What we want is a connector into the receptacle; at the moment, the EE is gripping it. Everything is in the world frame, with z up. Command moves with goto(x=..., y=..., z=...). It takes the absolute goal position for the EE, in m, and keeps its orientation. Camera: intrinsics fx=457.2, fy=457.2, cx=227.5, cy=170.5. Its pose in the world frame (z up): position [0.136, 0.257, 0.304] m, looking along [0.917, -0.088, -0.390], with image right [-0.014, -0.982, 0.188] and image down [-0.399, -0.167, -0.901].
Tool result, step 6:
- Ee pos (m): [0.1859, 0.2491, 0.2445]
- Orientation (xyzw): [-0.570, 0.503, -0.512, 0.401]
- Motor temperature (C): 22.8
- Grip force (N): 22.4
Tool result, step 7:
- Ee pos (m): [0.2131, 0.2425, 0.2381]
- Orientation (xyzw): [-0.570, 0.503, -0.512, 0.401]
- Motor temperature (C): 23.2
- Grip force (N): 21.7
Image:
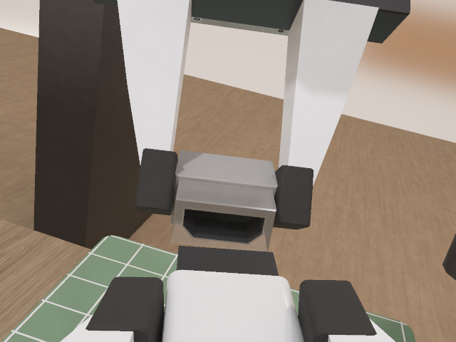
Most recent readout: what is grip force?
21.7 N

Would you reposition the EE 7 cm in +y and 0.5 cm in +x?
goto(x=0.2181, y=0.3125, z=0.2381)

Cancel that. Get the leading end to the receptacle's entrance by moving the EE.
goto(x=0.2354, y=0.2422, z=0.2355)

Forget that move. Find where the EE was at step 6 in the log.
[0.1859, 0.2491, 0.2445]
